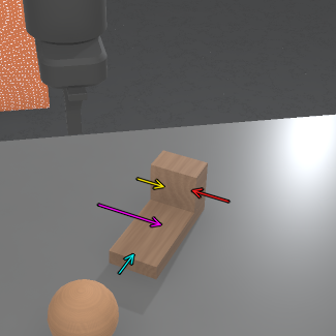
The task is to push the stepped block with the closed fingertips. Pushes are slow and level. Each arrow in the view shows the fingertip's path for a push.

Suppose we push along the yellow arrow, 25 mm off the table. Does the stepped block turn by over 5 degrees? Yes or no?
Yes
